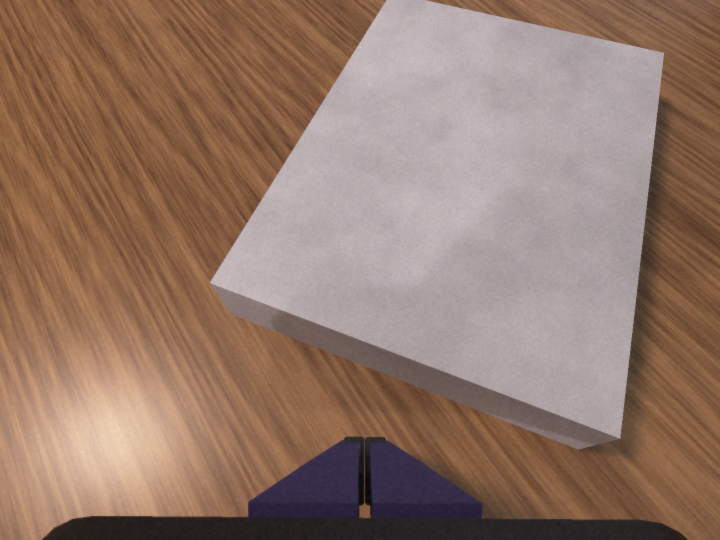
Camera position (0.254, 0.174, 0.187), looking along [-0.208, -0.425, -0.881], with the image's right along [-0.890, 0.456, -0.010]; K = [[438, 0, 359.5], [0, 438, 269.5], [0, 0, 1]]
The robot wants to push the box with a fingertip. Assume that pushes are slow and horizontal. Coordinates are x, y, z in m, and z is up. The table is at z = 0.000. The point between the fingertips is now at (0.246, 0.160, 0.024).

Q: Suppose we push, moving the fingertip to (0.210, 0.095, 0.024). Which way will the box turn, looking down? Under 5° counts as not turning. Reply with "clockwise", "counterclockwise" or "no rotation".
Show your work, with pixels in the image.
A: The push goes from (364, 450) to (370, 264).
In the image, it goes mostly up.
The center of mass is at (465, 173). Projected to the push's height, it's at (468, 162).
The push's line passes left of the center of mass.
Pushing up, left of the center of mass, turns it clockwise.
Answer: clockwise

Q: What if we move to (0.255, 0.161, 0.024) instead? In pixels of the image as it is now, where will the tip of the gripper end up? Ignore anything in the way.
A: (343, 465)

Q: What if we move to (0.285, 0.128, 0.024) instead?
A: (227, 418)

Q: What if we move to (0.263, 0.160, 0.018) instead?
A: (322, 475)
